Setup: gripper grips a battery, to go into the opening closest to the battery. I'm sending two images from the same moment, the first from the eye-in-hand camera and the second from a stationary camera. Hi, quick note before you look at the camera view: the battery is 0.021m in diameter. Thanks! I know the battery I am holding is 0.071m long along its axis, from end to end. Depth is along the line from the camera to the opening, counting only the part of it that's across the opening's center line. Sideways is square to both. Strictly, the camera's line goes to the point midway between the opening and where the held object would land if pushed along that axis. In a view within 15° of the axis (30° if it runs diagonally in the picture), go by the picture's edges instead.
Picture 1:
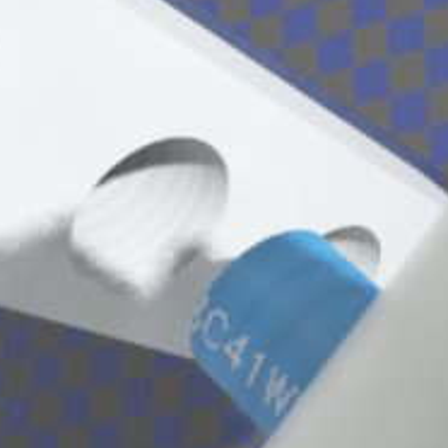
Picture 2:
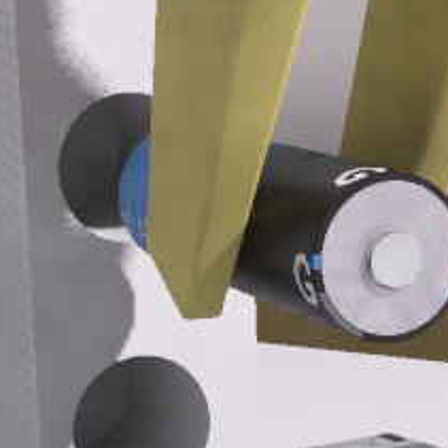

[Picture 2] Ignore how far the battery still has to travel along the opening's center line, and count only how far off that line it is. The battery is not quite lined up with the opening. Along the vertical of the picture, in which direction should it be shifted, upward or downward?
Upward
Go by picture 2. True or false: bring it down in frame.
False
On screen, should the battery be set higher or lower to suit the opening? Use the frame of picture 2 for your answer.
higher
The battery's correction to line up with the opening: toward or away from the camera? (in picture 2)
Toward
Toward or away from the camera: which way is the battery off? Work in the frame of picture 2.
Away from the camera
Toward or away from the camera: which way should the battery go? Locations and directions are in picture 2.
Toward the camera
